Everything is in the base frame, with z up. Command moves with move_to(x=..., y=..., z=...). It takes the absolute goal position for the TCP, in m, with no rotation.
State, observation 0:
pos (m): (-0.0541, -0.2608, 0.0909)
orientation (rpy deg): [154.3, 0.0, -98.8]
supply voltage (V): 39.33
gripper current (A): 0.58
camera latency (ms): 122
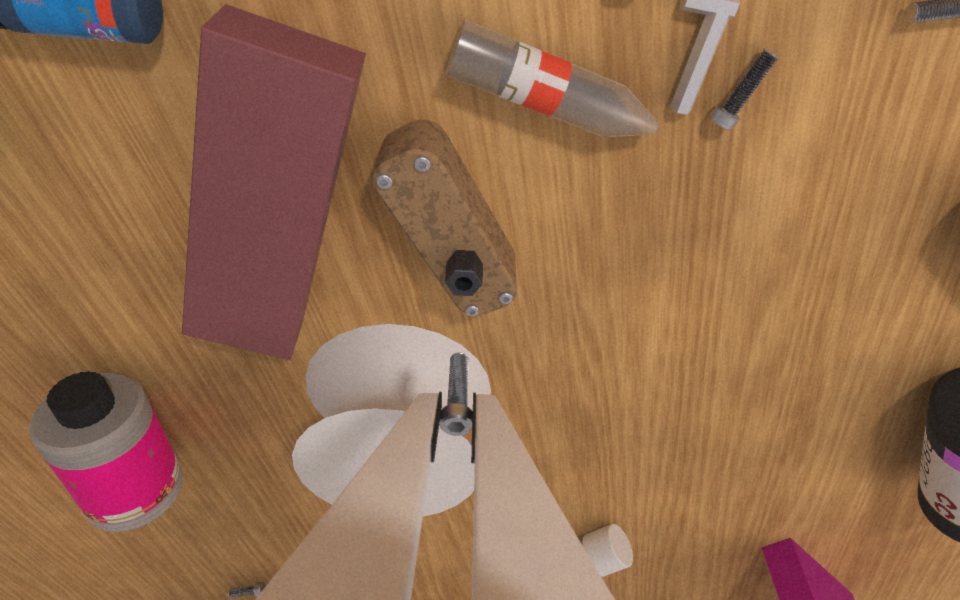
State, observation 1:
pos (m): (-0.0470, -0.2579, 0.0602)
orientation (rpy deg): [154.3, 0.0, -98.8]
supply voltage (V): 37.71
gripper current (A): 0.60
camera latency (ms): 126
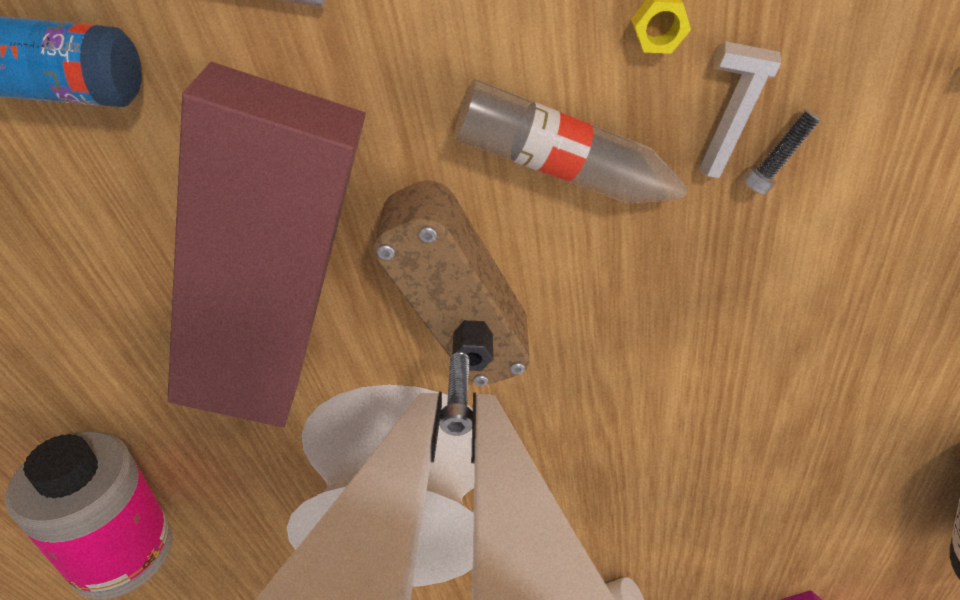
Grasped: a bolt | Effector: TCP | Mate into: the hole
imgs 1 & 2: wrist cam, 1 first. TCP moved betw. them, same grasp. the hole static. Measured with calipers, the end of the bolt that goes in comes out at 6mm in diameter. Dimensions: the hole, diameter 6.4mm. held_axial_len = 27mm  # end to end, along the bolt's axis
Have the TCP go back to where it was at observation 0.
move_to(x=-0.0541, y=-0.2608, z=0.0909)
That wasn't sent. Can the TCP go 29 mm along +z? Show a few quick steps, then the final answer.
Now at (-0.0470, -0.2579, 0.0602)
Move by (0.0000, 0.0000, 0.0290)
x: -0.0470 + 0.0000 = -0.0470
y: -0.2579 + 0.0000 = -0.2579
z: 0.0602 + 0.0290 = 0.0892
Answer: move_to(x=-0.0470, y=-0.2579, z=0.0892)
